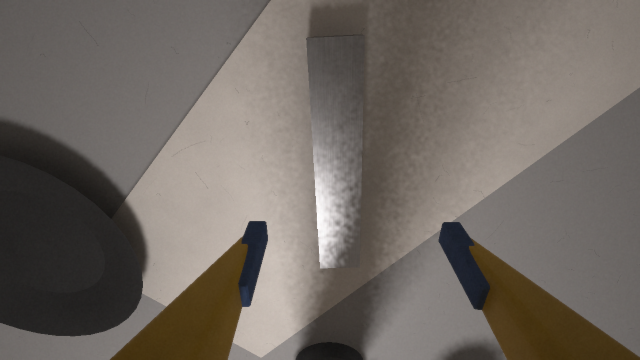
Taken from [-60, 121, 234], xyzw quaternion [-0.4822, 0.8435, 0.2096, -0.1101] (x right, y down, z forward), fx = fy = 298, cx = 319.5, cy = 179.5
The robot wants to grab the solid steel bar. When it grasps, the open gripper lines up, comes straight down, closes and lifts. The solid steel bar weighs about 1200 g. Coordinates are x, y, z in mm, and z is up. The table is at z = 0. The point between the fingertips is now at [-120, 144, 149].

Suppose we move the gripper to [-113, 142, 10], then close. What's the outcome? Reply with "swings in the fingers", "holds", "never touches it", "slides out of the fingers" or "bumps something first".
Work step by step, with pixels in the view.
Open fingertips: [296, 110] and [376, 110]
Their height above the table: 10 mm
Way in: clear.
The fingers overlap it by 11 mm from their tips.
Width at the pads: 37 mm
Once gripped, the pads press on it head-on.
Weight: about 1200 g
Center of mass: [337, 168], 48 mm horizontally from the middle of where it's gripped
That's more twist than the pads can resist.
Answer: swings in the fingers

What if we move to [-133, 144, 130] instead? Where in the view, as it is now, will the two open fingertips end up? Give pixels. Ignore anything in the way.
[293, 225] and [435, 225]

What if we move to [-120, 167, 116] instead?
[239, 207] and [368, 208]

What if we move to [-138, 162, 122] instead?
[267, 237] and [396, 238]
